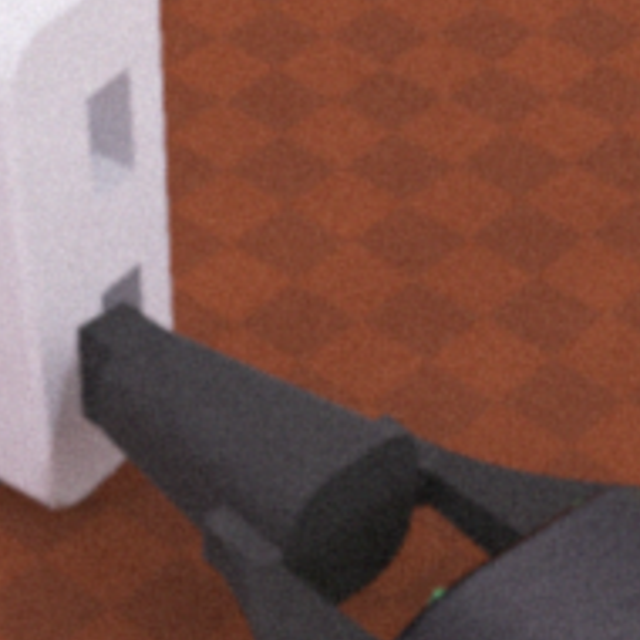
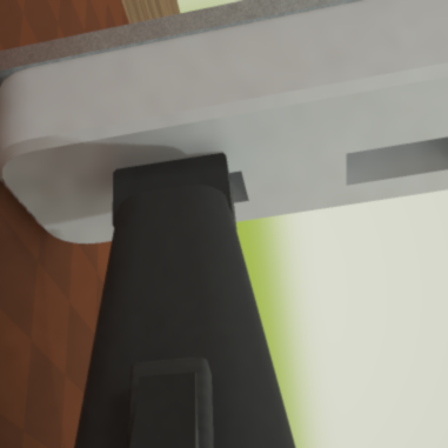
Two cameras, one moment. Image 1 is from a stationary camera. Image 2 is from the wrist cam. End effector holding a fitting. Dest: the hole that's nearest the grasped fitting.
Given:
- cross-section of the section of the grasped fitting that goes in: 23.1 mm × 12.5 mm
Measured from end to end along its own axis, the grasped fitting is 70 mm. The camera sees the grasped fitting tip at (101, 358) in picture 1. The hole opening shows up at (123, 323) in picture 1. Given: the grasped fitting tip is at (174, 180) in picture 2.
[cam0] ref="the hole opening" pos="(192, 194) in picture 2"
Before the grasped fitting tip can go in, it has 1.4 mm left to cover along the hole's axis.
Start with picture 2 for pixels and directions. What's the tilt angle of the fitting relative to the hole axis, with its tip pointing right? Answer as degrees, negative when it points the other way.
0.2

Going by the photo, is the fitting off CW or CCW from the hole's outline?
It's off 2.9° CW.

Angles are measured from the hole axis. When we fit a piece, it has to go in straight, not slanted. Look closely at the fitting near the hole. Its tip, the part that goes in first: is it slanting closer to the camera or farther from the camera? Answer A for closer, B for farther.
B

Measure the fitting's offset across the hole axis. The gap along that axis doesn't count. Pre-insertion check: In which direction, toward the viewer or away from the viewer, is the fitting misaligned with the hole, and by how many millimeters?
Toward the viewer, 8.8 mm

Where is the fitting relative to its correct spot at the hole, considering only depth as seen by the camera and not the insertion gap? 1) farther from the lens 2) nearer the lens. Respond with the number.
2
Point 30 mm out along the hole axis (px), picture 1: (242, 381)
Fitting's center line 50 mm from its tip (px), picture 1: (275, 478)
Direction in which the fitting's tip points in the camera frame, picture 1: [-0.71, -0.54, 0.45]
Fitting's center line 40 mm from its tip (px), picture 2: (183, 350)
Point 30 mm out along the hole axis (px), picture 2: (201, 322)
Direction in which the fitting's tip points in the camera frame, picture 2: [-0.05, -0.84, 0.53]
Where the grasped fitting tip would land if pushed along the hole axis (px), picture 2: (174, 174)
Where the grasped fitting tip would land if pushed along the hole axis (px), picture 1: (96, 355)

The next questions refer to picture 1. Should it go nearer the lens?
No
